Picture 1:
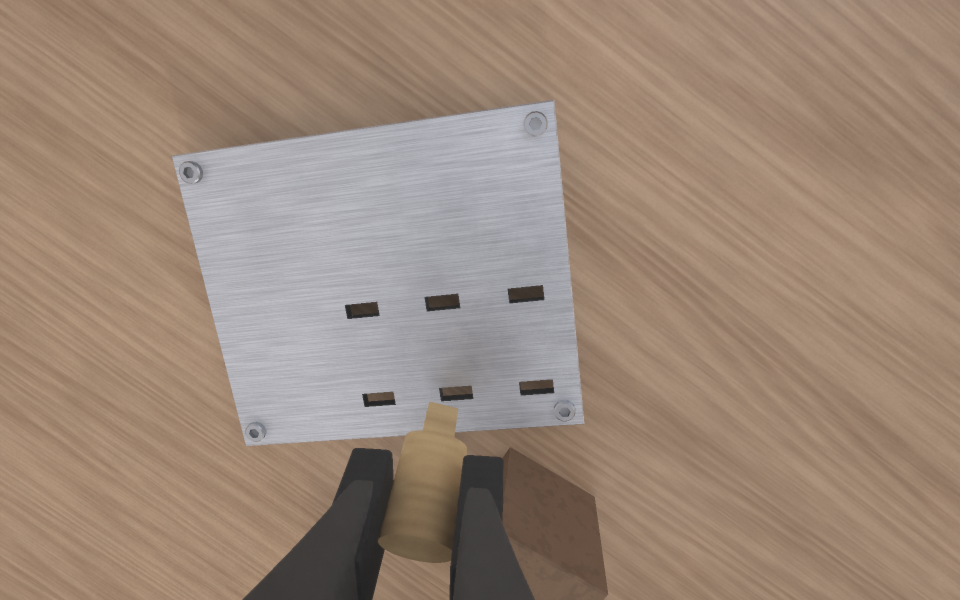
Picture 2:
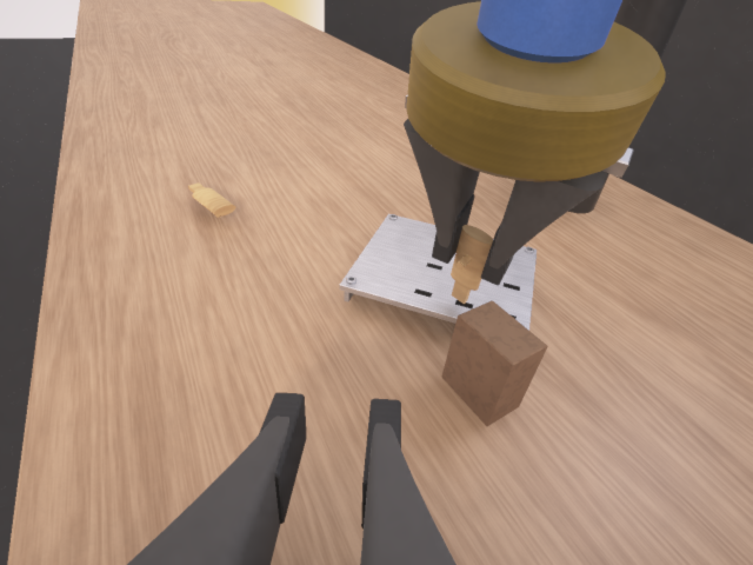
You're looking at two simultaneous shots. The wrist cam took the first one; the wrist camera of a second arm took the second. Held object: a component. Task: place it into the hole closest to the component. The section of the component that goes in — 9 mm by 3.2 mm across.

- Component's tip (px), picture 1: (442, 408)
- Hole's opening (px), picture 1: (456, 393)
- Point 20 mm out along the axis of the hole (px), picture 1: (445, 424)
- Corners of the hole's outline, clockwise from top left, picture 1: (438, 388), (471, 385), (473, 399), (440, 401)
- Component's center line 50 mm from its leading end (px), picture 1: (416, 548)
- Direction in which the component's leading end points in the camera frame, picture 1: [0.06, -0.44, 0.89]
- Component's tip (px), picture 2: (459, 298)
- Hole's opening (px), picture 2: (464, 304)
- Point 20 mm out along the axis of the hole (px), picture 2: (471, 277)
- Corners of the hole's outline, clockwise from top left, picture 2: (456, 299), (473, 304), (472, 309), (454, 304)
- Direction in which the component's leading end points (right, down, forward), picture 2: [-0.03, 0.64, 0.77]
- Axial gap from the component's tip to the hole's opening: 5.3 mm
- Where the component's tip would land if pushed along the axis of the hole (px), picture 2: (457, 305)
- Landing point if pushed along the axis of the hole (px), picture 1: (445, 401)

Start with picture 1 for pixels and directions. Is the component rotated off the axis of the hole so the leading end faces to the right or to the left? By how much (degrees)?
Left, 7°

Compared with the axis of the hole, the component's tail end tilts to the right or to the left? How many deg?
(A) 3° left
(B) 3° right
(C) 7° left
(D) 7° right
D

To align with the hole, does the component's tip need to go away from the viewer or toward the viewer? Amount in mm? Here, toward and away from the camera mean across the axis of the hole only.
Toward, 3.7 mm

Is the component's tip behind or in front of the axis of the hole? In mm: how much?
Behind, 3.7 mm

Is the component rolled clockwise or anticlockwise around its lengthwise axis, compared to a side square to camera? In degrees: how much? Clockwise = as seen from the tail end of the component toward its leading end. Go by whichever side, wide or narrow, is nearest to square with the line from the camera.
Clockwise, 4°

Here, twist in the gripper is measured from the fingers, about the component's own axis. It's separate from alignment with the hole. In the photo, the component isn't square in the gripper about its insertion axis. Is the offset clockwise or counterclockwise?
Clockwise

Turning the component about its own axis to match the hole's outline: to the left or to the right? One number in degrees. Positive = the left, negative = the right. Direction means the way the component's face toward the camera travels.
22

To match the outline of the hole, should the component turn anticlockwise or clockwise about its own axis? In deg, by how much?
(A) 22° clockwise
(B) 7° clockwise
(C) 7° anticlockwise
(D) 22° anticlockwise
D

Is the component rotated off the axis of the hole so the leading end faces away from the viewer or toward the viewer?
Toward

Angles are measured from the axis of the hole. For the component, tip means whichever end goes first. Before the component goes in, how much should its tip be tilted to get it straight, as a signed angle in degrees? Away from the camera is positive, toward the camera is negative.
+10°

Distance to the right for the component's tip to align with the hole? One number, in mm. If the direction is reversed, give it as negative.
2.1

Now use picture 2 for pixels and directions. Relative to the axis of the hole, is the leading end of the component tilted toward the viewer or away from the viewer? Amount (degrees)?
Away, 12°

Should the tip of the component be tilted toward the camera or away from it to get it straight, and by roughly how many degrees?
Toward the camera, 12°

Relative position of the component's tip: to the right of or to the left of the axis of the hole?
Left

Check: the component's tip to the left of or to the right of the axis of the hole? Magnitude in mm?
Left, 3.6 mm
